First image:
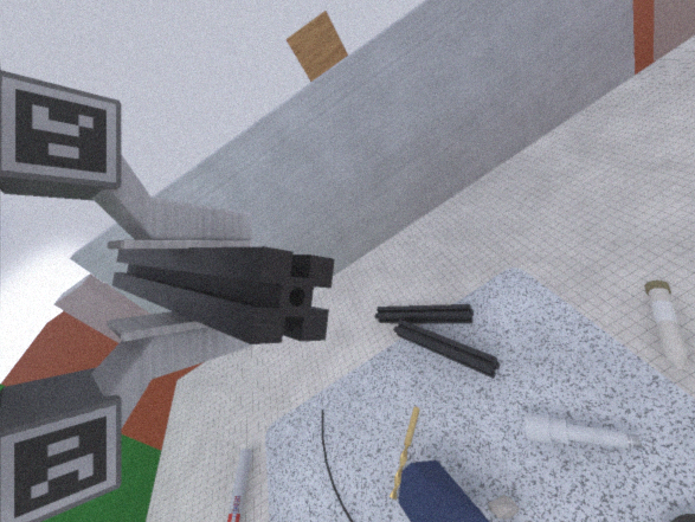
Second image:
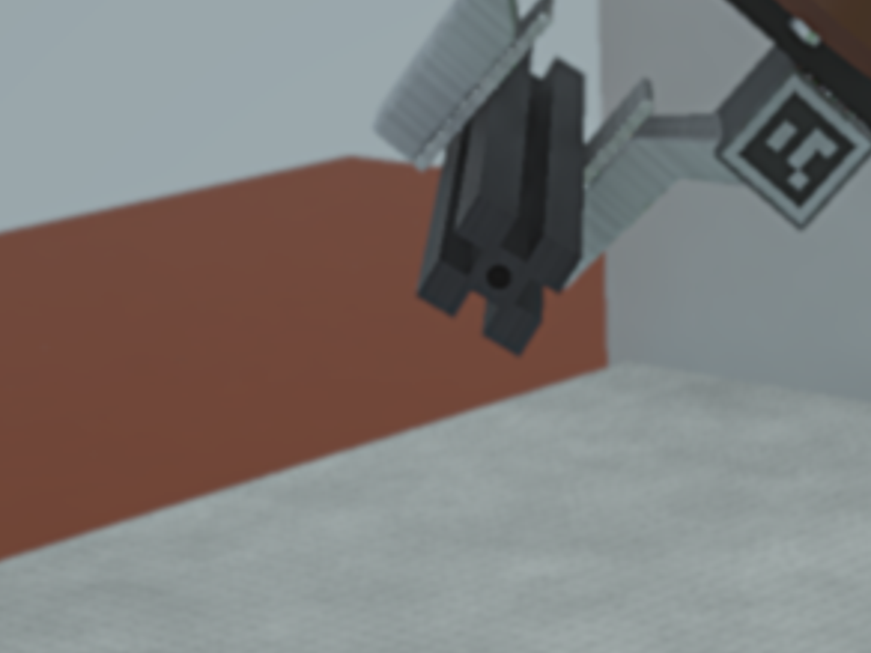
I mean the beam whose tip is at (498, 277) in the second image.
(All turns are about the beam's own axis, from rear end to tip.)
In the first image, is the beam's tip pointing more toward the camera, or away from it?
Away

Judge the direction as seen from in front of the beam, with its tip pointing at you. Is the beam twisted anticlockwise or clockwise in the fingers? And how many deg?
9° anticlockwise
